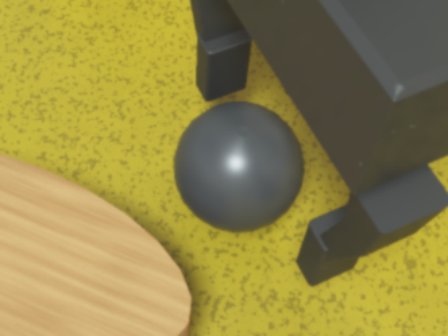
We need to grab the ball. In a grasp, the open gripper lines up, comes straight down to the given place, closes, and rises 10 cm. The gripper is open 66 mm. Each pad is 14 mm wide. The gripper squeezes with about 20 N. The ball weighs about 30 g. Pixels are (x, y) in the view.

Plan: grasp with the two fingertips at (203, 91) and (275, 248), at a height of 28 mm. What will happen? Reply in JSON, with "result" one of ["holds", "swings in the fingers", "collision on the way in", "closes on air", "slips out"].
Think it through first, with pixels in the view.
Way in: clear.
The fingers overlap it by 18 mm from their tips.
Width at the pads: 44 mm
Once gripped, the pads press on it about 10° from head-on.
Weight: about 30 g
Center of mass: (238, 166), 2 mm horizontally from the middle of where it's gripped
The pads can hold that.
Answer: {"result": "holds"}
